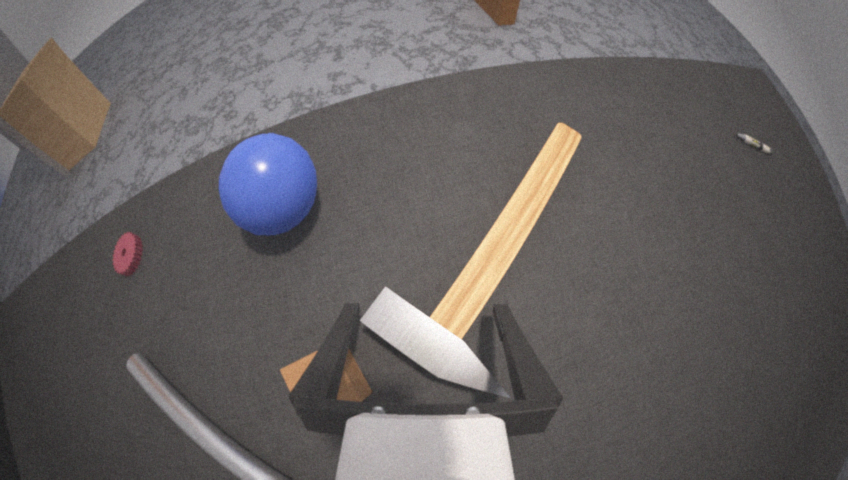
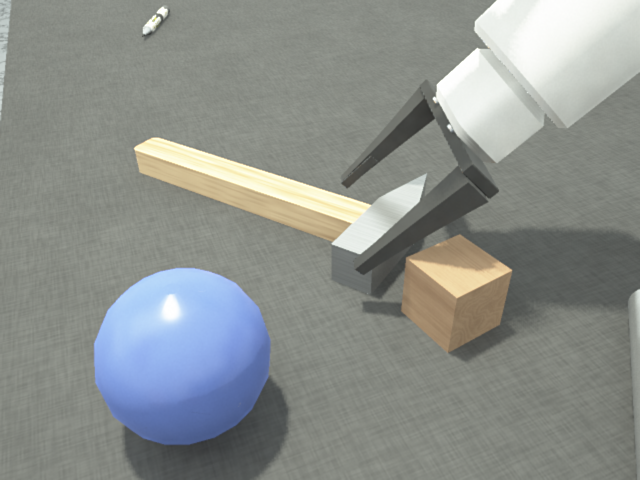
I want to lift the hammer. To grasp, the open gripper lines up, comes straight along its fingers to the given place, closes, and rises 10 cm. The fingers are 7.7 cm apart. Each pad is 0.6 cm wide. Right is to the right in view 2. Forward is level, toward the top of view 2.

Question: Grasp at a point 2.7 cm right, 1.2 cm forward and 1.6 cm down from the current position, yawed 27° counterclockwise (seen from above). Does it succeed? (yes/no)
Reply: yes

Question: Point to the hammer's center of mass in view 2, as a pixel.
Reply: (366, 228)
